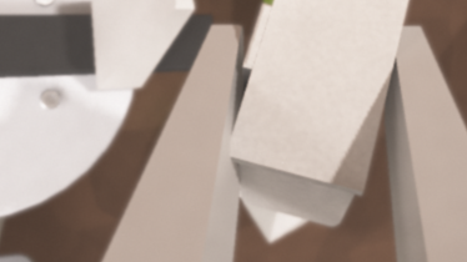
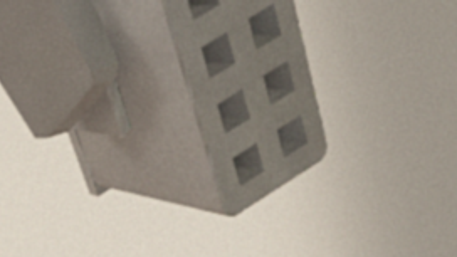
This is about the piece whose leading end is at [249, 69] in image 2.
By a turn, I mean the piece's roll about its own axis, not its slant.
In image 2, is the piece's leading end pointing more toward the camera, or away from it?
toward
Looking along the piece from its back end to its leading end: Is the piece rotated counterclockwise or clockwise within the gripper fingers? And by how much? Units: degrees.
14.2° clockwise
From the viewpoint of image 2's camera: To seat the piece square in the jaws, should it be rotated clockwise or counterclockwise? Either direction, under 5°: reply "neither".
clockwise
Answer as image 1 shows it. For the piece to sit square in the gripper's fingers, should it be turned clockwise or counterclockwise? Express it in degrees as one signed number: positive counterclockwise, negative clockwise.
14.2
